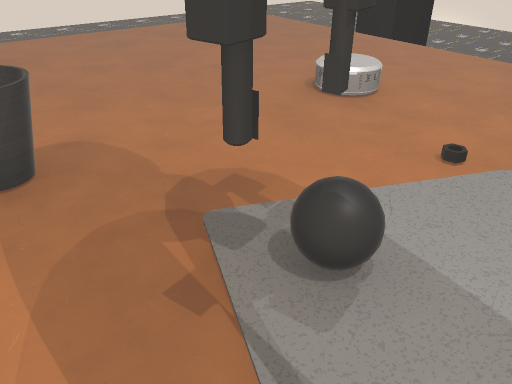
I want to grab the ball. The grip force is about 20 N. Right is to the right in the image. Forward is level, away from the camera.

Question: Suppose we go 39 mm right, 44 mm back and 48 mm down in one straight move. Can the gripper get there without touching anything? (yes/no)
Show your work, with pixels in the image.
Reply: Path of the gripper's tip: (294, 112) to (375, 239)
Height above the table: 98 mm to 50 mm
Nothing is in the way.
Answer: yes
